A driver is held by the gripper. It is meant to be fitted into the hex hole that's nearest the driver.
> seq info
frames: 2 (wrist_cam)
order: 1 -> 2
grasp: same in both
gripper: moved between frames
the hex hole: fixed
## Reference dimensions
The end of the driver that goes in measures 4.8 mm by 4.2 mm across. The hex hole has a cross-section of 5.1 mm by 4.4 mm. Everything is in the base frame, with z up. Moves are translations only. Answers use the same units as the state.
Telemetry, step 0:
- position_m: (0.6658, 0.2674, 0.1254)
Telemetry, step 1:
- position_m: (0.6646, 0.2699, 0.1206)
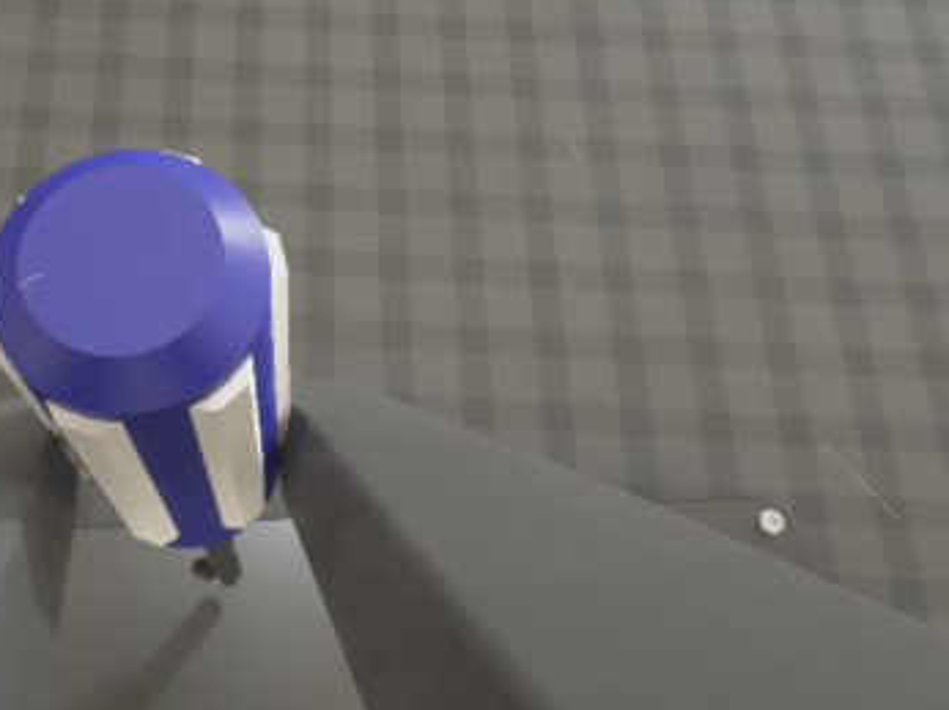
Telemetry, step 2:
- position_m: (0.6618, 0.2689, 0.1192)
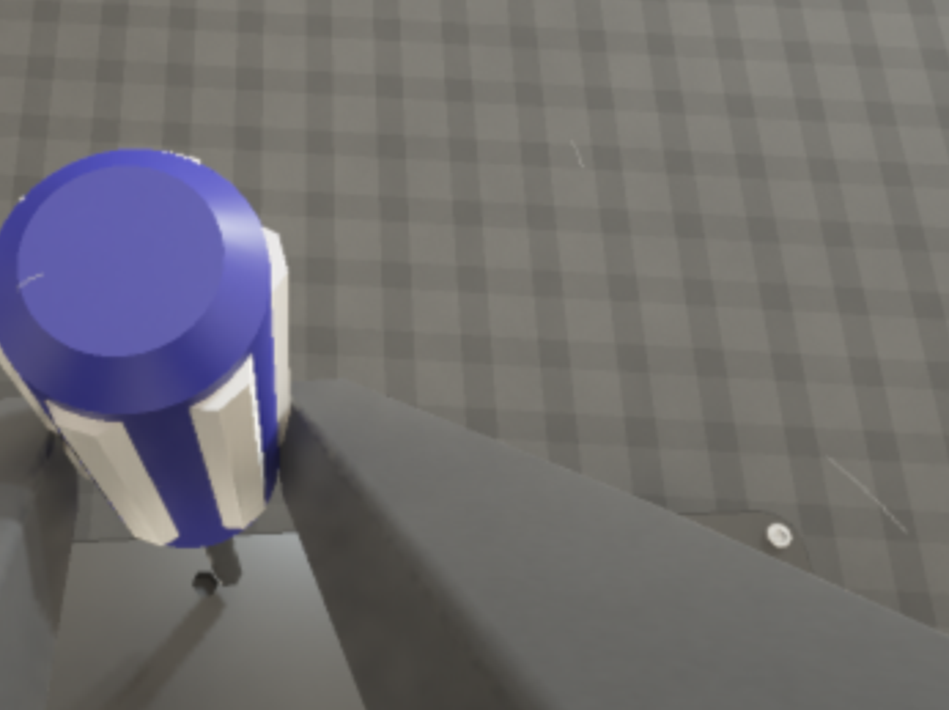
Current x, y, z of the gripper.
(0.6618, 0.2689, 0.1192)
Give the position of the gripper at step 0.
(0.6658, 0.2674, 0.1254)
